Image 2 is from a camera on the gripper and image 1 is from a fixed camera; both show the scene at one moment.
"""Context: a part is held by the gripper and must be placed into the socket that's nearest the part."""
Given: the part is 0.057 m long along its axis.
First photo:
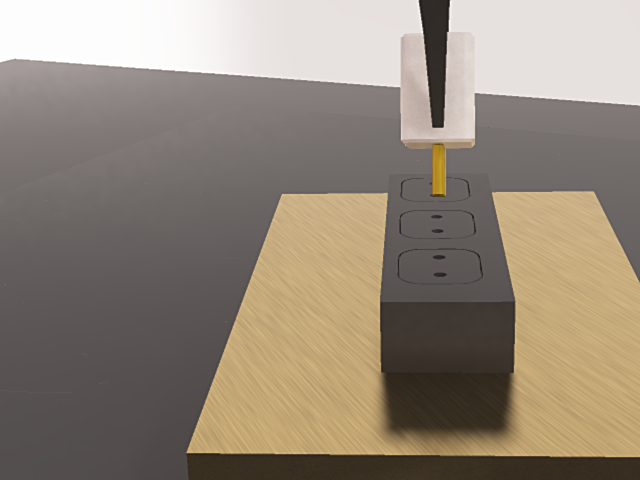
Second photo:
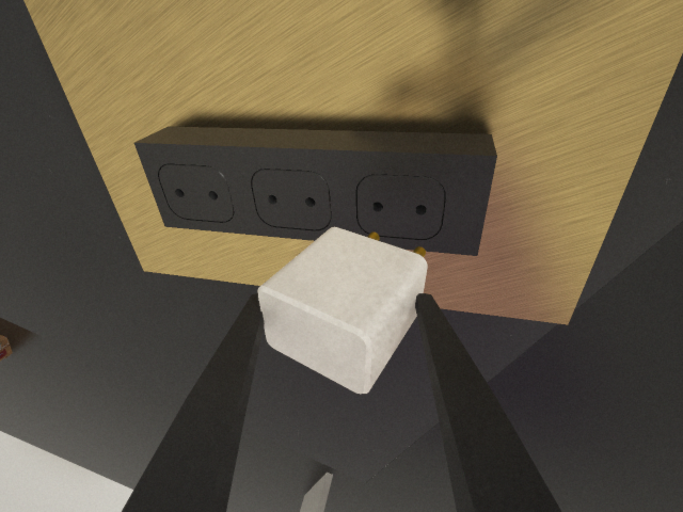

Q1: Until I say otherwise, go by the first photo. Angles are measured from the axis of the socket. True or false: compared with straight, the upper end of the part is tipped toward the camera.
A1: False
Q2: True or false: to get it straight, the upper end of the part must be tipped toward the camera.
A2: True
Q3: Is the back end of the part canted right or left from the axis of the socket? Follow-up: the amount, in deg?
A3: 0 deg
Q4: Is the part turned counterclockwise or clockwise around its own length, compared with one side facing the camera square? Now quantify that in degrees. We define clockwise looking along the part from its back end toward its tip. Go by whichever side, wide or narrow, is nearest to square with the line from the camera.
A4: Clockwise, 2 deg
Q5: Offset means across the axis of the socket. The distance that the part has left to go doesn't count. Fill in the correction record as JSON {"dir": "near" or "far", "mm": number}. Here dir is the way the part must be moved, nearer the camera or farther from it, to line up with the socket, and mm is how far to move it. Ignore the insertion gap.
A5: {"dir": "far", "mm": 3}
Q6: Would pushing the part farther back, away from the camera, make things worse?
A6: No
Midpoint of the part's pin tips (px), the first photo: [439, 196]
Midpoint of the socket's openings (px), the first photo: [439, 265]
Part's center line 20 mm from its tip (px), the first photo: [438, 141]
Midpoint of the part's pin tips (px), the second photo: [397, 243]
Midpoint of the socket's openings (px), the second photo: [399, 208]
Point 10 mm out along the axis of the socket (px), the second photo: [396, 219]
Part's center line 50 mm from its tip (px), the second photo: [323, 327]
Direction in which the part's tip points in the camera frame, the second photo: [0.53, -0.51, 0.68]
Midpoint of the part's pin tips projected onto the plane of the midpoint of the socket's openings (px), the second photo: [404, 209]
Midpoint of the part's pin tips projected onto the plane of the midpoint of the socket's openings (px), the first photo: [439, 268]
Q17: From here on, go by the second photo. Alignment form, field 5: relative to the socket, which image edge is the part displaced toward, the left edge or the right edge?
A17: Right edge
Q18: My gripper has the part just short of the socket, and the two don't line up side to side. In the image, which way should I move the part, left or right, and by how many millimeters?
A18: Left, 3 mm
